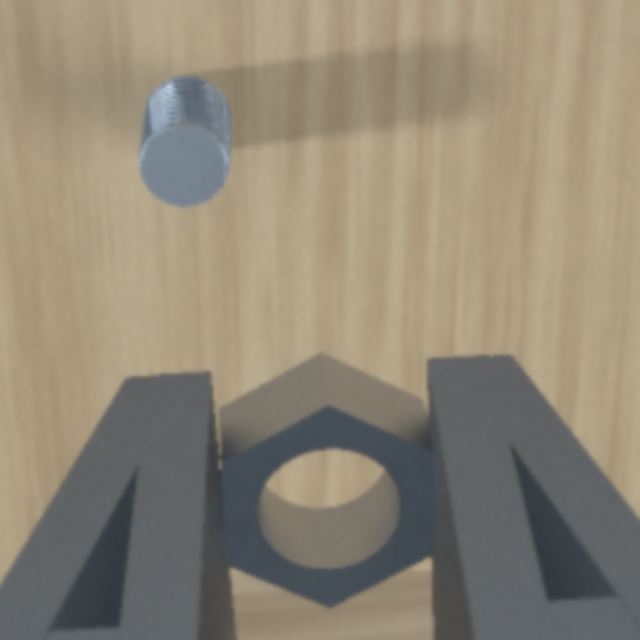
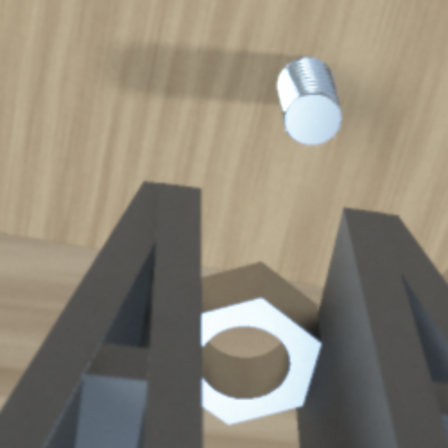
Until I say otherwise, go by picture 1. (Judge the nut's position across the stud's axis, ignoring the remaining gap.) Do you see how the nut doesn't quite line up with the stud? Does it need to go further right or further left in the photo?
It needs to go further left.

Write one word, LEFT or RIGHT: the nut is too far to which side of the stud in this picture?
RIGHT

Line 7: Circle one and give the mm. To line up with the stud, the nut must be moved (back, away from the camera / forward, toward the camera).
Back, away from the camera, 1.0 mm

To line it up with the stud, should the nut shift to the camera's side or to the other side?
the other side
